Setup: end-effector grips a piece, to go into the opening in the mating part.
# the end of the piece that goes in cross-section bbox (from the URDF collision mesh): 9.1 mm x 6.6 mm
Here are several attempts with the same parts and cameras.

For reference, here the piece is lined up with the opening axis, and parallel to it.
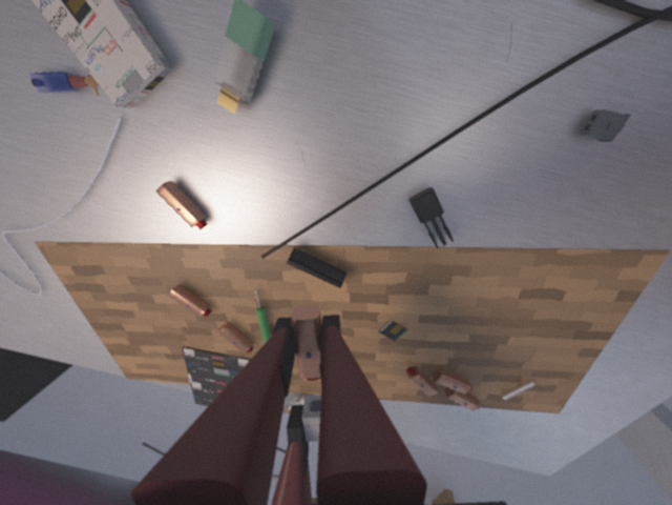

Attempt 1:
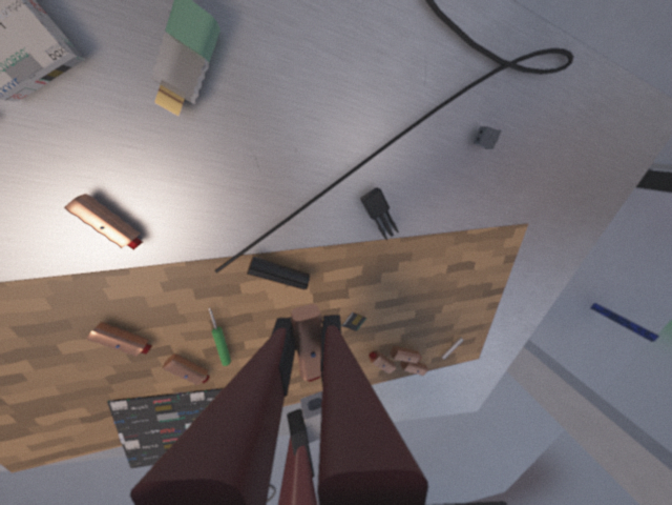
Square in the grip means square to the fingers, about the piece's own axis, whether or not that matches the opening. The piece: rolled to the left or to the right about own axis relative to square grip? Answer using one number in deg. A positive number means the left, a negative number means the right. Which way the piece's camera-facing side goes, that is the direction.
-20

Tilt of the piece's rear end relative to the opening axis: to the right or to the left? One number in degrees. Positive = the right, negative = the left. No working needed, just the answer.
0

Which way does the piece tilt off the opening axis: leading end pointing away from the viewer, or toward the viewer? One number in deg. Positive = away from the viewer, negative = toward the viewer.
0

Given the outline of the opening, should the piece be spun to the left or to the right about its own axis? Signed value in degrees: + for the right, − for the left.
0

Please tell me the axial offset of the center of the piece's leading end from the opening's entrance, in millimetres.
28.0 mm

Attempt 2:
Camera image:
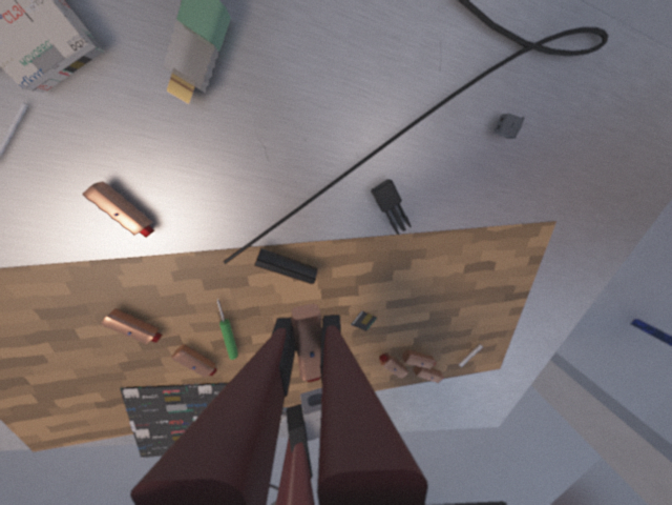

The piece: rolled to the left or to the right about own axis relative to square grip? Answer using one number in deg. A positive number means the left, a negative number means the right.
-15

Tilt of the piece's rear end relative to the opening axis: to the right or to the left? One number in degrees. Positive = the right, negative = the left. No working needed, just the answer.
0

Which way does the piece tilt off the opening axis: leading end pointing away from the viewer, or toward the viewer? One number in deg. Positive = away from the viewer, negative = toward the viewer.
0

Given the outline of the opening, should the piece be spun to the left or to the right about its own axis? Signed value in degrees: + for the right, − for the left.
0

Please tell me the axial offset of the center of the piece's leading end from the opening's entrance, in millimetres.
18.1 mm

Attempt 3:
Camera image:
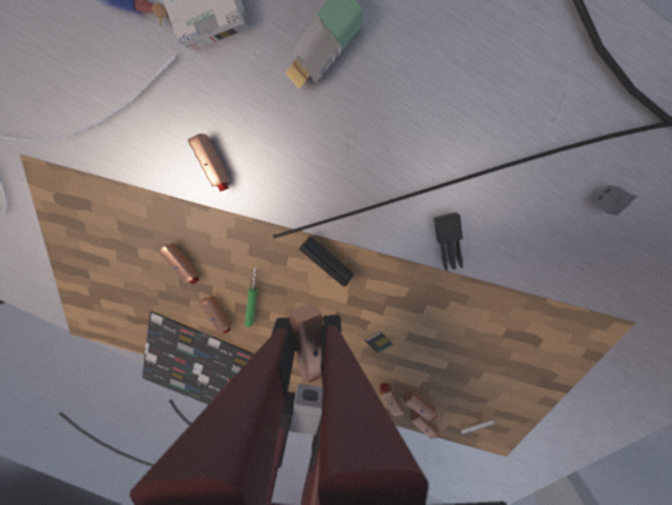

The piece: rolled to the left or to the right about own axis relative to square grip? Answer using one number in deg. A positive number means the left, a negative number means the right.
-31

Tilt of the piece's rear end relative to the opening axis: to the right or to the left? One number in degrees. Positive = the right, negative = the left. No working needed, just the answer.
-15

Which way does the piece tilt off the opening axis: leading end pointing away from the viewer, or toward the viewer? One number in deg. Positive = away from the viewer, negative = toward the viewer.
5

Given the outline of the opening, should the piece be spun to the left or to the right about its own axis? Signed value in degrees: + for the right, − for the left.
-31

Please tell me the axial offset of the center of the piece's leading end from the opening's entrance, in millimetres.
14.6 mm

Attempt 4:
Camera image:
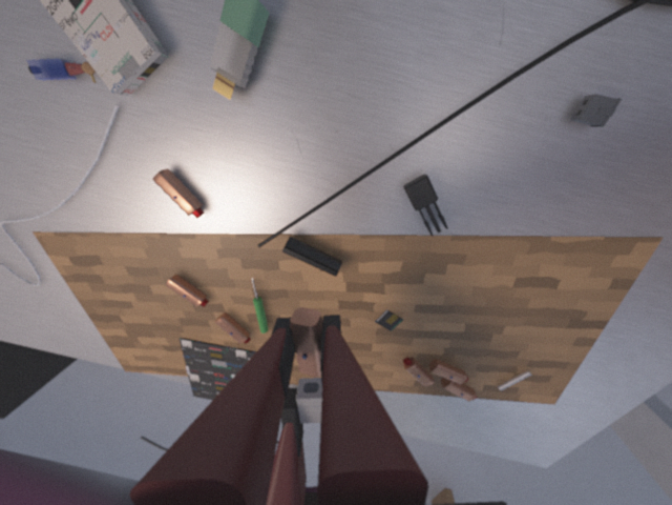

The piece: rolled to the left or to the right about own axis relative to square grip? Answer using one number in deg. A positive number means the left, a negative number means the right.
18

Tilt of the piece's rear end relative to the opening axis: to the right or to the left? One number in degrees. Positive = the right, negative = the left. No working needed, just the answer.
-1

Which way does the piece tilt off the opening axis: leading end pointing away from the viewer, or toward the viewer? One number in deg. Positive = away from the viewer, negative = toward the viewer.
7

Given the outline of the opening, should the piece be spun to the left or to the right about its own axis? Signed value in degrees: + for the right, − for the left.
18

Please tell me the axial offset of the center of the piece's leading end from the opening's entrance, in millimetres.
16.2 mm

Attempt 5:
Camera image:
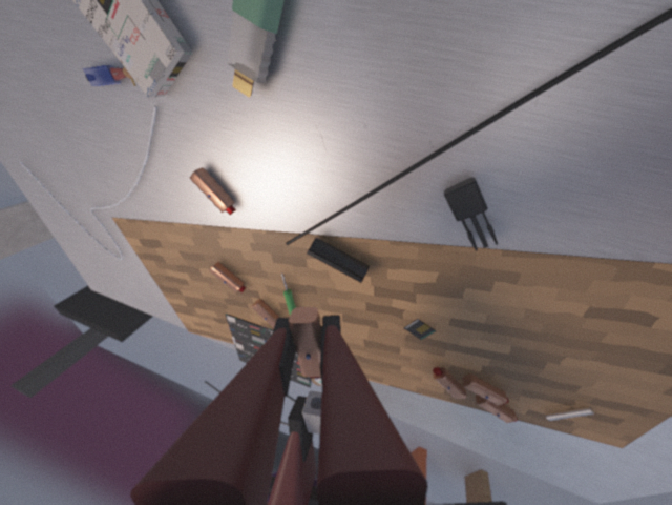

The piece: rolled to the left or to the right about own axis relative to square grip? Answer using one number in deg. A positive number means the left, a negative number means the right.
5

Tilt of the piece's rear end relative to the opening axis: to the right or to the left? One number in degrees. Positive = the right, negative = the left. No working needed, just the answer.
0

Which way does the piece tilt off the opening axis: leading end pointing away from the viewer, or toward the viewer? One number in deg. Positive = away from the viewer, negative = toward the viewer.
-2

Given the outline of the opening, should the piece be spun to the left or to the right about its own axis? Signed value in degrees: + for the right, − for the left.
-8

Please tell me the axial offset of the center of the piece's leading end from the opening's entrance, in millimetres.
27.0 mm
